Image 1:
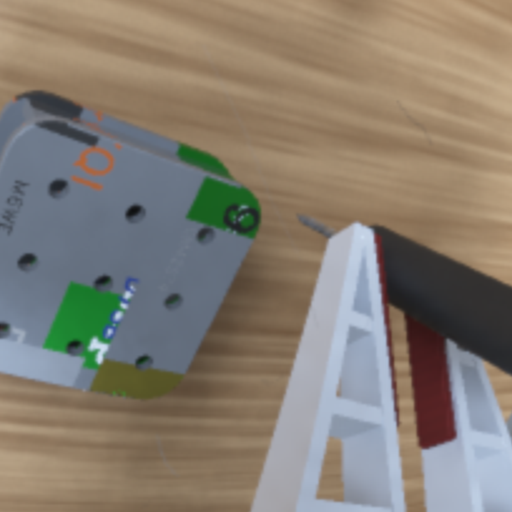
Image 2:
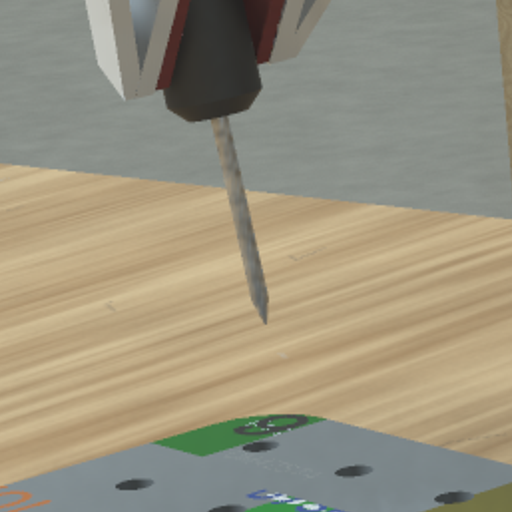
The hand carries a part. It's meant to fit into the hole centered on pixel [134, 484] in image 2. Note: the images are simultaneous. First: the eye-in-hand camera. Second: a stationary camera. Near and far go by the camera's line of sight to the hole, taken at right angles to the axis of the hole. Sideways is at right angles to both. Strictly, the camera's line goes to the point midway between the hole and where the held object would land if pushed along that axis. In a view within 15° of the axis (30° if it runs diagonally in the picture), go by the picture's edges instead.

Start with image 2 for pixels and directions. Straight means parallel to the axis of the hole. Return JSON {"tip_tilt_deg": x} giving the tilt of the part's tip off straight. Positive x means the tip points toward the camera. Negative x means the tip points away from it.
{"tip_tilt_deg": 6}
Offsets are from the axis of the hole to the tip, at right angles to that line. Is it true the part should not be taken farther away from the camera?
Yes
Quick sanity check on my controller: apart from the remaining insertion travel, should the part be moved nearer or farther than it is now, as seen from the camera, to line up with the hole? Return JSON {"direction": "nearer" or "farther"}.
{"direction": "nearer"}
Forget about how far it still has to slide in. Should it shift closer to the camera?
Yes
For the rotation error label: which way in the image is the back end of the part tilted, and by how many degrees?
Left, 7°
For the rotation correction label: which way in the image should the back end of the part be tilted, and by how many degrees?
Right, 7°
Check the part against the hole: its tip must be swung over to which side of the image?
Left
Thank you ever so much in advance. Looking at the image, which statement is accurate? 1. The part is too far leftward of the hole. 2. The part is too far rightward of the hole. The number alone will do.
2
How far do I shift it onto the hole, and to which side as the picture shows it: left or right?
15.9 mm to the left
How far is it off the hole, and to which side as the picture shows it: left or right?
15.9 mm to the right
